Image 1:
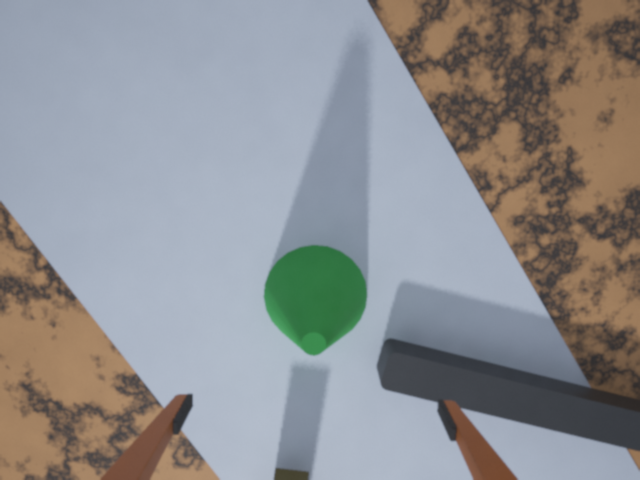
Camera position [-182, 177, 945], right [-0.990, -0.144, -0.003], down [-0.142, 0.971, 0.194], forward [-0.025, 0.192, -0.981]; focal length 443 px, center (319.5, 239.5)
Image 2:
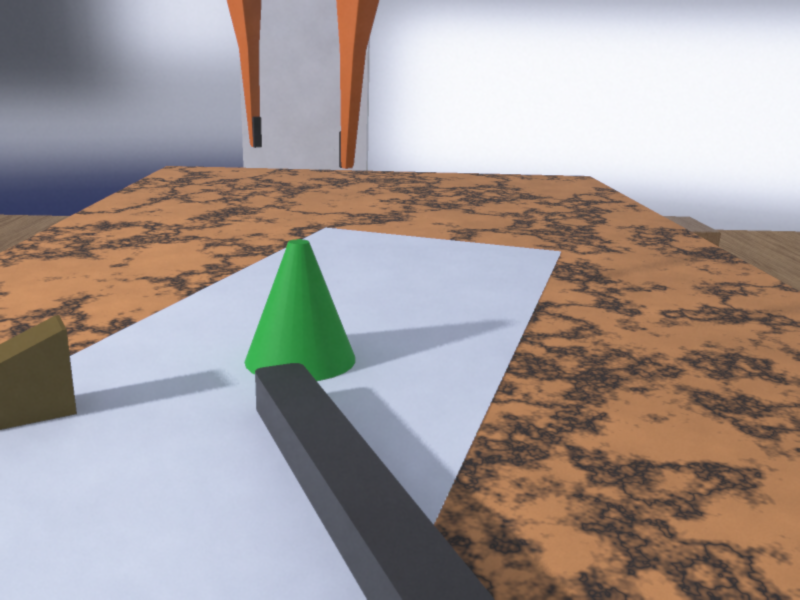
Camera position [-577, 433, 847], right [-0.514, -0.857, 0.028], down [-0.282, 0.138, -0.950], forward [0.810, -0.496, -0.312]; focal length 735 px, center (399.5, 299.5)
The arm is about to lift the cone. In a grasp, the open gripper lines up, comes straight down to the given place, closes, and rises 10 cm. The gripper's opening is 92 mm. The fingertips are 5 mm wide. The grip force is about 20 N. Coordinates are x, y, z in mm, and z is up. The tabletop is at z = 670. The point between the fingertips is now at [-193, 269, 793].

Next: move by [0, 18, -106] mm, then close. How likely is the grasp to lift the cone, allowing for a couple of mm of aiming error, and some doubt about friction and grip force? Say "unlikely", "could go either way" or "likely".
unlikely

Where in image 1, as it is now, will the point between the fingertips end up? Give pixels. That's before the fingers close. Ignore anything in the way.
[313, 334]

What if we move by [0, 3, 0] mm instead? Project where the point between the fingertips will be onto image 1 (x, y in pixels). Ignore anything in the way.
[314, 408]

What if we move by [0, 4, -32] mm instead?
[314, 371]

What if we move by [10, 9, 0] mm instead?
[285, 419]

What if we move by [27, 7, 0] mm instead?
[242, 408]

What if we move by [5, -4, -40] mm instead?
[306, 344]

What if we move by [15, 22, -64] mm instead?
[283, 369]
